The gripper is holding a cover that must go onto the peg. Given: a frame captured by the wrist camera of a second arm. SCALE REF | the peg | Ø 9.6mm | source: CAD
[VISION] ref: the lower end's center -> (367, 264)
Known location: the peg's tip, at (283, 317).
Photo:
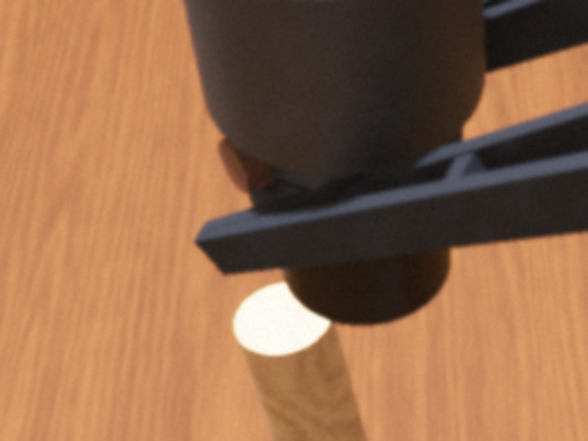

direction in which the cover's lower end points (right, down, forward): [-0.05, 0.65, 0.76]

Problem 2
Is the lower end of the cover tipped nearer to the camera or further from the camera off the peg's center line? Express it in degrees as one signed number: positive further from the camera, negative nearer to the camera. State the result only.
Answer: 4
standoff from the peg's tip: 10.7 mm
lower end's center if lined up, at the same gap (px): (259, 240)
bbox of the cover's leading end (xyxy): [283, 204, 451, 328]
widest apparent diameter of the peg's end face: 98 px
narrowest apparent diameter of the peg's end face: 68 px

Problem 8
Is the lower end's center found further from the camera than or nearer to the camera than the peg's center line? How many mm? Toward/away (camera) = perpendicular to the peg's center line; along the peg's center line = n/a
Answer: nearer, 6.8 mm

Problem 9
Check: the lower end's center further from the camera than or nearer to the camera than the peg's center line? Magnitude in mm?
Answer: nearer, 6.8 mm

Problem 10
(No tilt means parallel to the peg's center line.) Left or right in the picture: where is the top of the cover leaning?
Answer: Right

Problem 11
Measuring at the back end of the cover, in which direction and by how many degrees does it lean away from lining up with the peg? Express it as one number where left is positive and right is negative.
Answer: -4°
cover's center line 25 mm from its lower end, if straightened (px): (314, 45)
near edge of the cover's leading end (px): (385, 326)
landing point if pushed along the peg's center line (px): (386, 341)
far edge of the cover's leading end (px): (350, 206)
